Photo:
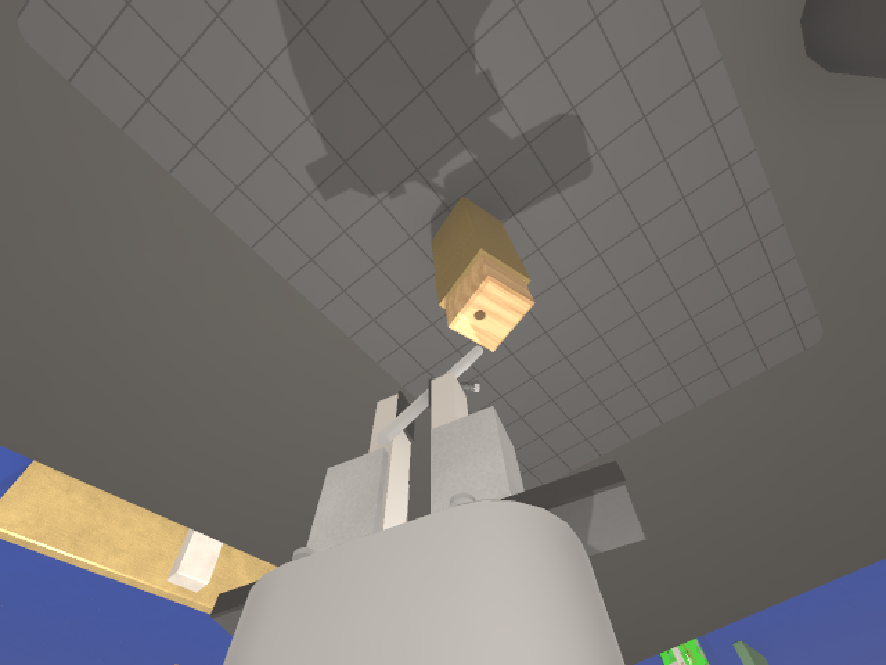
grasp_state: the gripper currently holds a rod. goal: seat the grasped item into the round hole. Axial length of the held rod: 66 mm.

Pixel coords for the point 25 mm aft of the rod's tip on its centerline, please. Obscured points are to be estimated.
(449, 377)
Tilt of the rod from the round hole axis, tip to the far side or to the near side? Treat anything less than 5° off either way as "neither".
far side
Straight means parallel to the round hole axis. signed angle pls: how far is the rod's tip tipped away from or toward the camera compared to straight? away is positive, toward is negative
+17.5°
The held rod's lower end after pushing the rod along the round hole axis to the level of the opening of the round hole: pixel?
(472, 323)
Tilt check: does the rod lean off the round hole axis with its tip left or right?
right
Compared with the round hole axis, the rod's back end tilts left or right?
left
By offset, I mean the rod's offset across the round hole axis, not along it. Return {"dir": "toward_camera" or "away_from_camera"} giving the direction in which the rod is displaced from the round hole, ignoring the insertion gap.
{"dir": "away_from_camera"}
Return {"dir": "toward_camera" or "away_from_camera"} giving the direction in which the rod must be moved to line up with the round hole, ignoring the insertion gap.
{"dir": "toward_camera"}
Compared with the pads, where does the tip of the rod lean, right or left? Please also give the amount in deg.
right, 24.4°
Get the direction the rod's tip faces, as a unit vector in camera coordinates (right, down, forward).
[0.48, -0.36, 0.80]
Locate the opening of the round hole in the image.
(480, 315)
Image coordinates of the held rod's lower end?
(478, 350)
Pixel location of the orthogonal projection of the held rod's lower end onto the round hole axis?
(487, 342)
